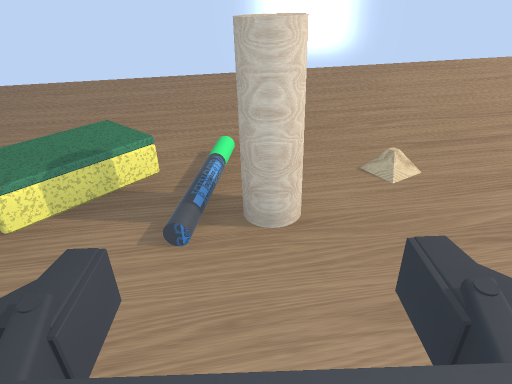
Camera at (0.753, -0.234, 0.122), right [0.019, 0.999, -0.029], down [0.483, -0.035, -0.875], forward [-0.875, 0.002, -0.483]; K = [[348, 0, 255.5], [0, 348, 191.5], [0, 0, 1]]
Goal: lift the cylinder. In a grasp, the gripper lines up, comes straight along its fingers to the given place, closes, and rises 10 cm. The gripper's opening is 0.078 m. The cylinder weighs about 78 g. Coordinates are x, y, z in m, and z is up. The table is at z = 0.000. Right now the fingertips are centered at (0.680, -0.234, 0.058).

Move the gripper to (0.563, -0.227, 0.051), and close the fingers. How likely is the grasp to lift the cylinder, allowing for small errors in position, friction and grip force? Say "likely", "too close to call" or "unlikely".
too close to call

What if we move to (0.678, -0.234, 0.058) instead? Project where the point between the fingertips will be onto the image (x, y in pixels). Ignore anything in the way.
(257, 265)

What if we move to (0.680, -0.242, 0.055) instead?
(229, 278)

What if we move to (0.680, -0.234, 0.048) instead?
(258, 296)

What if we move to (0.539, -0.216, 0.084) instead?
(281, 73)

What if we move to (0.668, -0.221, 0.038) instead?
(298, 290)

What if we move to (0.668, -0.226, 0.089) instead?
(283, 144)

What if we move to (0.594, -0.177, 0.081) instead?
(377, 98)
